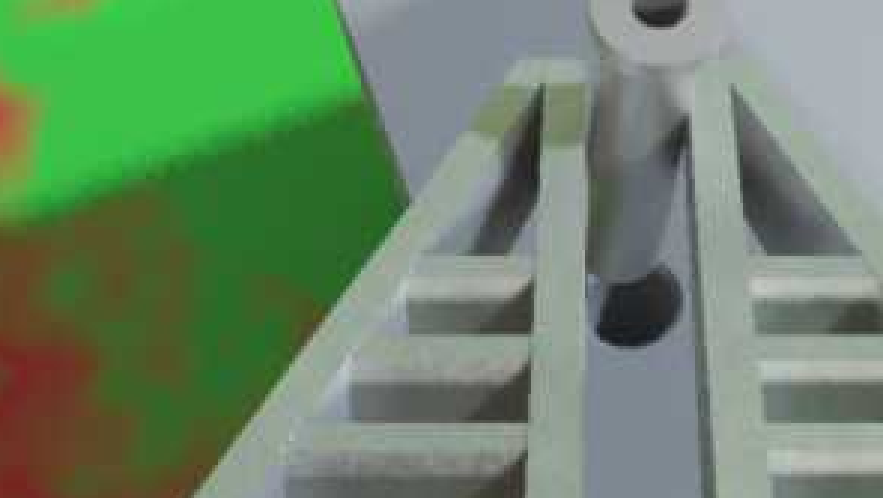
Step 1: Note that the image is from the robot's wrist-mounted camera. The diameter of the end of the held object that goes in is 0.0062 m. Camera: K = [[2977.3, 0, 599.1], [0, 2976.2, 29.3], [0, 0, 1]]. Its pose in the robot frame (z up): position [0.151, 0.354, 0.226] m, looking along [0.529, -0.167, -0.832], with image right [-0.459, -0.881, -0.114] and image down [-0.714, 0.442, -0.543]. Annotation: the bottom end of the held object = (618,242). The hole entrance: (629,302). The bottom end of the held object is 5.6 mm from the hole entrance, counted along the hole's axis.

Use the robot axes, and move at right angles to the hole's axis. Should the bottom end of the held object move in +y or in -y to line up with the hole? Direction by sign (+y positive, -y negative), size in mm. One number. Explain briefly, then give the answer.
Move right ≈ -0.2 mm, along [-0.28, -0.96, 0.00]
Move away from the camera ≈ -1.7 mm, along [0.96, -0.28, 0.00]
y: -0.2 × -0.96 + -1.7 × -0.28 = 0.7 mm
So: 0.7

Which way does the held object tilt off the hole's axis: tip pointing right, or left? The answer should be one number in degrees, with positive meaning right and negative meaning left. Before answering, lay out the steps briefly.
Tip at (618,242)
30 mm back along its center line: (656,22)
If it were straight, that would be at (563,1)
The difference has a component of 85.4 px right
At about 16.72 px/mm, that's 85.4 / 16.72 = 5.1 mm
Its rear end leans asin(5.1 / 30) = 10° that way, so its tip points left
So: -10

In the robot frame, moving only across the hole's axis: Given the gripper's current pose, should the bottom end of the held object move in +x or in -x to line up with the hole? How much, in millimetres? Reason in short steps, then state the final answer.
Move right ≈ -0.2 mm, along [-0.28, -0.96, 0.00]
Move away from the camera ≈ -1.7 mm, along [0.96, -0.28, 0.00]
x: -0.2 × -0.28 + -1.7 × 0.96 = -1.6 mm
So: -x, 1.6 mm

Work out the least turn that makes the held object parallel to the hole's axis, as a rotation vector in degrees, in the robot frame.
[-8, 8, 0]

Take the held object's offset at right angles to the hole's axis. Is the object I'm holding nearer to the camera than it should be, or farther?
It's farther than it should be.

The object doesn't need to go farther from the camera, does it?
No, it doesn't.

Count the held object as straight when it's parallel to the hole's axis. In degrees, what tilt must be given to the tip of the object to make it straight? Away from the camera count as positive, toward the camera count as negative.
-5°

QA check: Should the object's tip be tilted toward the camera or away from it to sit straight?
The tip should be tilted 5° toward the camera.
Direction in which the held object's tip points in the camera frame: [-0.07, 0.50, 0.86]
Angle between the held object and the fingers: 55°
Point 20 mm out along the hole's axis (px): (595,156)
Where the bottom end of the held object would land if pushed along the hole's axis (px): (626,281)
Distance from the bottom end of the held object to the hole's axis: 1.7 mm
